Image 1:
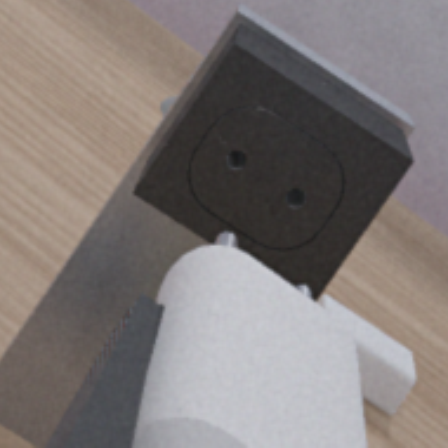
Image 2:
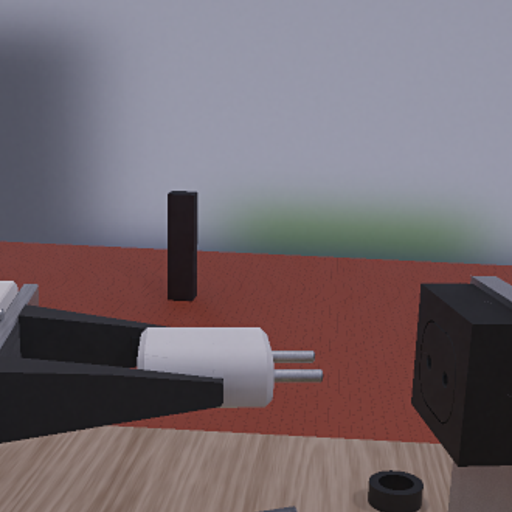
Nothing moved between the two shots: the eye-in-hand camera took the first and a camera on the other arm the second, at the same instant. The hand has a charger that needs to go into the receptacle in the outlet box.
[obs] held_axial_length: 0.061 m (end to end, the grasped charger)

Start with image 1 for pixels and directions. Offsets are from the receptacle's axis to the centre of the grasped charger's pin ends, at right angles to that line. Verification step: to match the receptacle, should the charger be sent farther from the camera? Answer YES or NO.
YES
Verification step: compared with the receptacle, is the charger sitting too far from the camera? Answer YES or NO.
NO
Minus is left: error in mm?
1.0 mm
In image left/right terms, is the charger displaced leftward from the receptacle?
No
